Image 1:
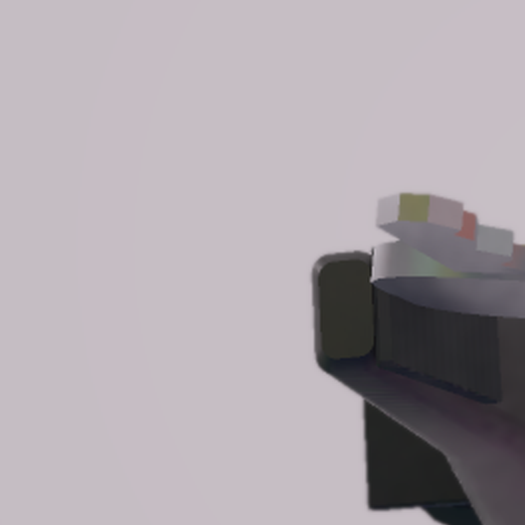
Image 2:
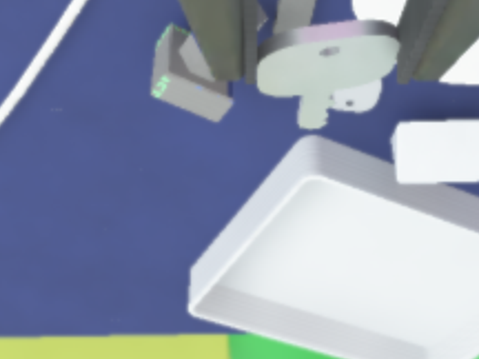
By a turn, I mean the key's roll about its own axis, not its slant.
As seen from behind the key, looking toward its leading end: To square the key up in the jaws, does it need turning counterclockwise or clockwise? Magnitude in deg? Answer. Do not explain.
8° clockwise

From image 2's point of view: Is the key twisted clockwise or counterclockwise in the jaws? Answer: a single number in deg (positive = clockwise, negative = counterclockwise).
-8

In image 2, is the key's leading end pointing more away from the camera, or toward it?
away

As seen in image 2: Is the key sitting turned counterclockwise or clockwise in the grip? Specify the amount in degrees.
8° counterclockwise

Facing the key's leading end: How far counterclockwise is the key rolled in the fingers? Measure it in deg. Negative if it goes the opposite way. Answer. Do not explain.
-8
